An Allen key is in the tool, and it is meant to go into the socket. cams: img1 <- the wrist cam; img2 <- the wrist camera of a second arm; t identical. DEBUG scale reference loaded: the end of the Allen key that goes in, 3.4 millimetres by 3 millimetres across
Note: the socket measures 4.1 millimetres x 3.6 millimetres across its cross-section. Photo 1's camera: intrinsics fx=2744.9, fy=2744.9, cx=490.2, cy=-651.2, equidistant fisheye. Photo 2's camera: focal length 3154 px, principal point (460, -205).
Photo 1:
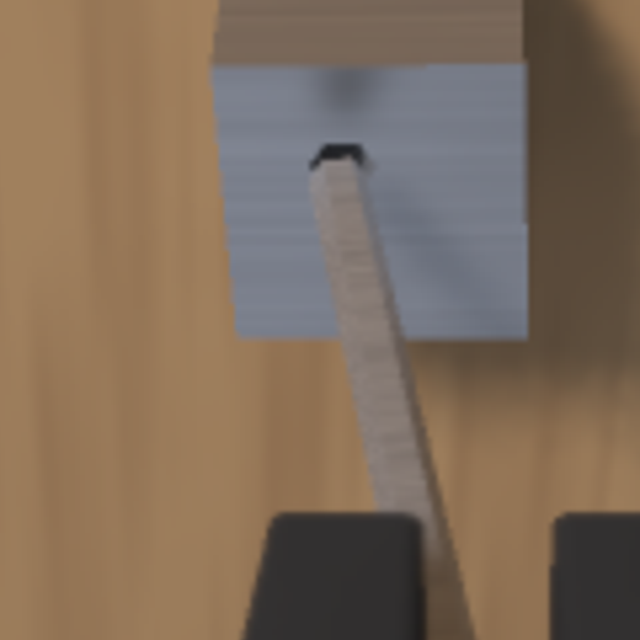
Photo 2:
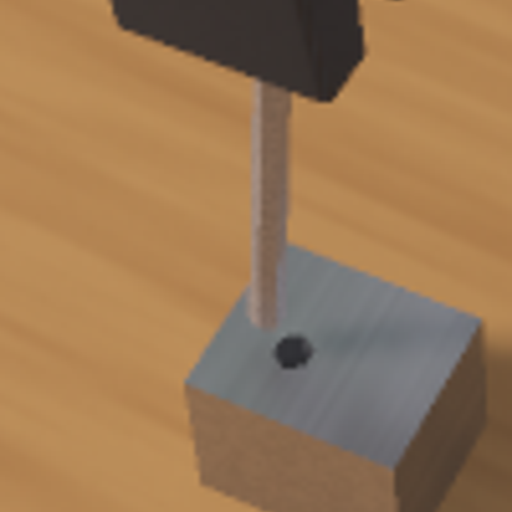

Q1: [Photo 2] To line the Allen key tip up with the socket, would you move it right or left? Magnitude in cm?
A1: Right, 0.2 cm
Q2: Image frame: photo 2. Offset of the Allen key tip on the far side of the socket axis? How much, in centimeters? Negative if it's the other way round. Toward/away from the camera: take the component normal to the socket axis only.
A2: 0.1
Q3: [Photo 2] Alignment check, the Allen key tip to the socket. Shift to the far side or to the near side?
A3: Near side
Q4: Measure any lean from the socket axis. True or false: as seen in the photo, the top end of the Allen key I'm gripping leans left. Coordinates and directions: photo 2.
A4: False
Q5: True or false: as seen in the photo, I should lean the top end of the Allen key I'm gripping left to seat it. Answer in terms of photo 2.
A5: True
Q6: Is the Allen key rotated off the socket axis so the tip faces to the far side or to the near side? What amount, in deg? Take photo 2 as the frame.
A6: Near side, 8°
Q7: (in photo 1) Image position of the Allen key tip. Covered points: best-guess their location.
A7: (337, 176)
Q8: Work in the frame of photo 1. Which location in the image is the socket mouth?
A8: (342, 166)
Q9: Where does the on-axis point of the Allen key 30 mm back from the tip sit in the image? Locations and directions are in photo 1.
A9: (419, 545)
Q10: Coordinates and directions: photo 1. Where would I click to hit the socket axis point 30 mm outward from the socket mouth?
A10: (320, 527)
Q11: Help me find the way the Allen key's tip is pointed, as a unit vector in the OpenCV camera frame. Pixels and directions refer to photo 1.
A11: [-0.18, -0.38, 0.91]
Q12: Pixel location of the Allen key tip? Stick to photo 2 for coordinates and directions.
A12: (267, 319)
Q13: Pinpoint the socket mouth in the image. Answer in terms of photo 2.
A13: (293, 351)
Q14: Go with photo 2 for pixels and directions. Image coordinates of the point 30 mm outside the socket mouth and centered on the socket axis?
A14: (268, 155)
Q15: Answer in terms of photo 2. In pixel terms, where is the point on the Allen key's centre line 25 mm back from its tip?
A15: (271, 122)
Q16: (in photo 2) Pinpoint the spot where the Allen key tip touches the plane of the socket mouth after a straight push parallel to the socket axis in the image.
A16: (270, 343)
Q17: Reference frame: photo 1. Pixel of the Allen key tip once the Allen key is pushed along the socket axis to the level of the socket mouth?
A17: (339, 135)
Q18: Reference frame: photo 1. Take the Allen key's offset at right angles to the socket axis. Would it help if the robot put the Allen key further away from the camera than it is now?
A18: Yes
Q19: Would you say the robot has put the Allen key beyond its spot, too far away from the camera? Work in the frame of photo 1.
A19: No
